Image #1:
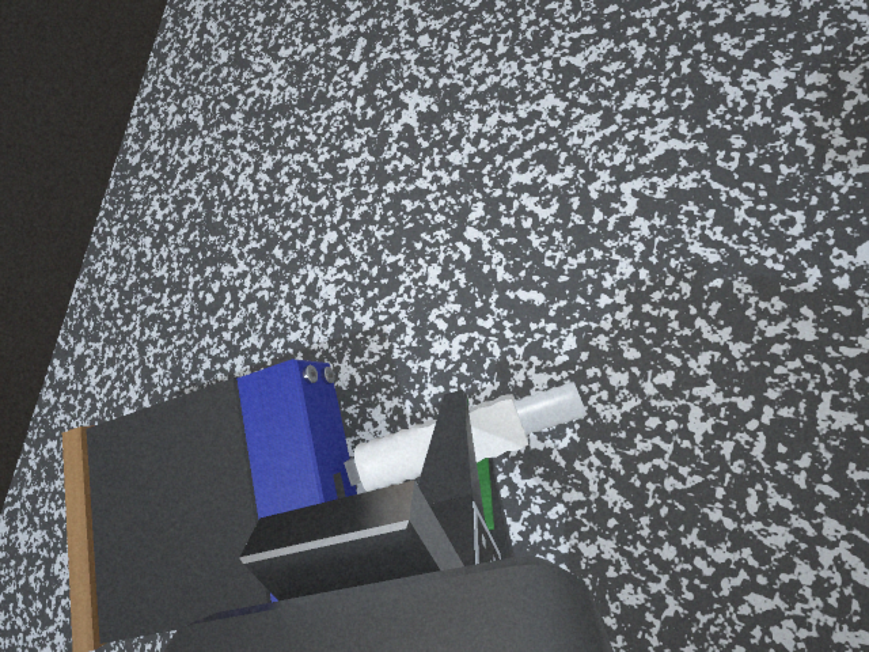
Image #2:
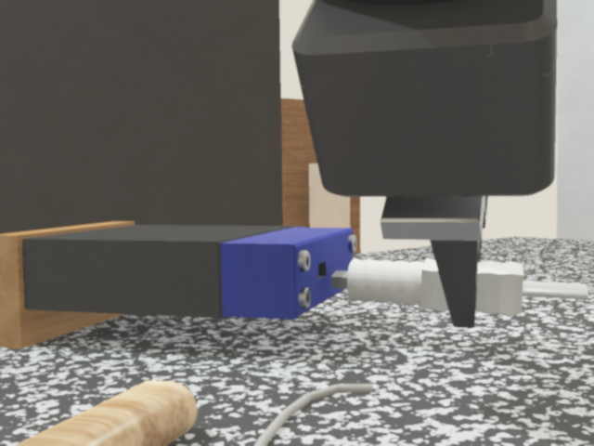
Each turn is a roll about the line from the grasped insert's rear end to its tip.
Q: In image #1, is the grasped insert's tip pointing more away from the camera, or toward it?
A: Away

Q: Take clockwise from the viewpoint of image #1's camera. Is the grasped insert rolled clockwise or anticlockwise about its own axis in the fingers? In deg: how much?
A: 30 degrees clockwise

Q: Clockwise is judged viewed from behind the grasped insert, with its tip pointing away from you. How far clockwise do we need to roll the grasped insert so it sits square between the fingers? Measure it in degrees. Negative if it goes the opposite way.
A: -30
